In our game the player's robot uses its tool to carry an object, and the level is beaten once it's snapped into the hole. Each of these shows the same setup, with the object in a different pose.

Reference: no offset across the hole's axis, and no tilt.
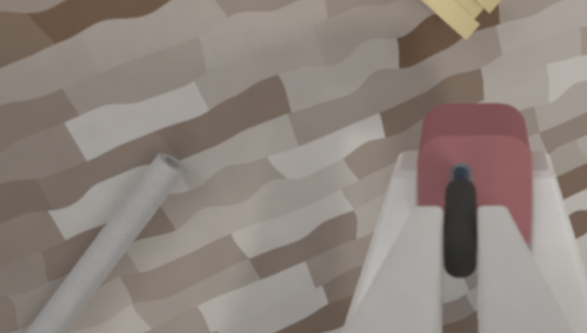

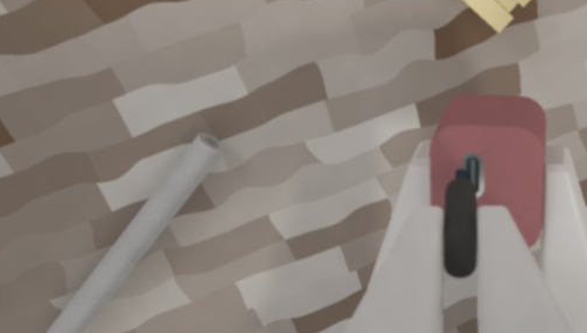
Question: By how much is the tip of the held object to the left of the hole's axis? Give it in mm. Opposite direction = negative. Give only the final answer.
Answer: 1.8
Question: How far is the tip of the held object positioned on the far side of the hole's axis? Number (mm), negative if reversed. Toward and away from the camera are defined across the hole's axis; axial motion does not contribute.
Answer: 2.1
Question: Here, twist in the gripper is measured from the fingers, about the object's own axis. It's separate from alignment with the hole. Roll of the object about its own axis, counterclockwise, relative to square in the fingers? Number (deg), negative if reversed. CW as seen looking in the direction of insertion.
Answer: 0
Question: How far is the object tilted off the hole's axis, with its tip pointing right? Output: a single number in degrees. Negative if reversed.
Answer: -6
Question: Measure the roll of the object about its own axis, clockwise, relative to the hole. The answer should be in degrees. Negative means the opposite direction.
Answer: 0
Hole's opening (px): x=472, y=175
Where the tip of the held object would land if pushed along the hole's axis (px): x=462, y=181
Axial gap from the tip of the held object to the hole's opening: 2.0 mm

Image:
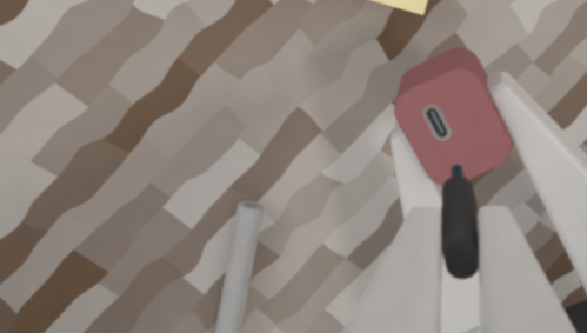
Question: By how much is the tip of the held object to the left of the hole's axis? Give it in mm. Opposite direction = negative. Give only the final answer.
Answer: -6.1
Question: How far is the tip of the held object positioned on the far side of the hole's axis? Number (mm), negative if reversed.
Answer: -3.6
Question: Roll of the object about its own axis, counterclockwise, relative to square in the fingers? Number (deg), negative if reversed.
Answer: 11
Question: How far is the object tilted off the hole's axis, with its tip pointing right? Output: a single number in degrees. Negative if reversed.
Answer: -1
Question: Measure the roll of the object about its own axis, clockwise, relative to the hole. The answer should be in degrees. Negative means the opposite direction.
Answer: 15
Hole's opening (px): x=436, y=122
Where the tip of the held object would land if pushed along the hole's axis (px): x=461, y=111
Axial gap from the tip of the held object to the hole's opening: 42.3 mm

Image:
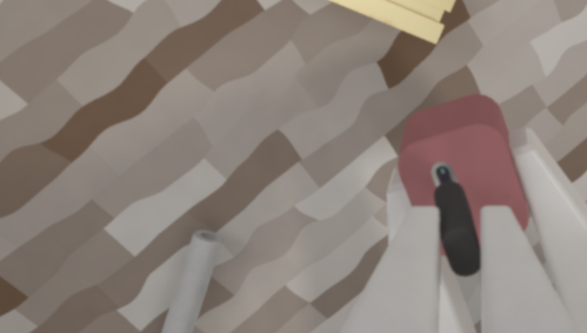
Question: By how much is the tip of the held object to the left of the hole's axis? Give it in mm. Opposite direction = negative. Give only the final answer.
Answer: -0.7
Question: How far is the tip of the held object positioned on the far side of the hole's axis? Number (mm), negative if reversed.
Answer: -1.4
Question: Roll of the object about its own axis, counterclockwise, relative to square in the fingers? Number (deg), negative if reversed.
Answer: 17
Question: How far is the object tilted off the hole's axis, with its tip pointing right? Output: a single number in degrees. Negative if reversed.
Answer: -6
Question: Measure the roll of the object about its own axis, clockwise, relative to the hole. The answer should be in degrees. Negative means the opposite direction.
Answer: 1
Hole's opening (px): x=446, y=183
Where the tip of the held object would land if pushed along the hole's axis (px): x=450, y=177
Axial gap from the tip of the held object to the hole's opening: 6.0 mm

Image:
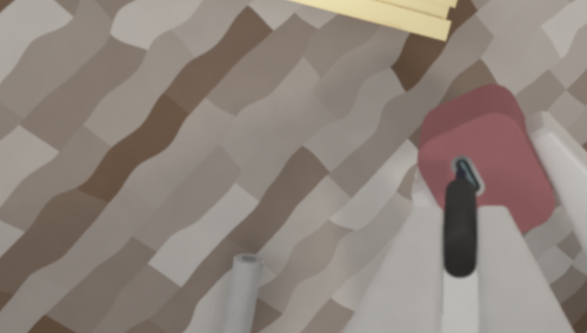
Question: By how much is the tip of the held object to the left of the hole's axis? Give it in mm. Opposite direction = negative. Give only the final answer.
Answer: 1.4
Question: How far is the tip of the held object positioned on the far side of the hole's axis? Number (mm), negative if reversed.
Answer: -0.8
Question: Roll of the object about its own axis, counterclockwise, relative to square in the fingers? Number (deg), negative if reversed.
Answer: 0
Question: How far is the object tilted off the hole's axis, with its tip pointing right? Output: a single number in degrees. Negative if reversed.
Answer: 0
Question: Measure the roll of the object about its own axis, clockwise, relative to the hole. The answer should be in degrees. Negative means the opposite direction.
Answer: 26
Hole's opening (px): x=468, y=176
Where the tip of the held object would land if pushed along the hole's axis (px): x=461, y=172
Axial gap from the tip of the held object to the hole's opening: 6.6 mm
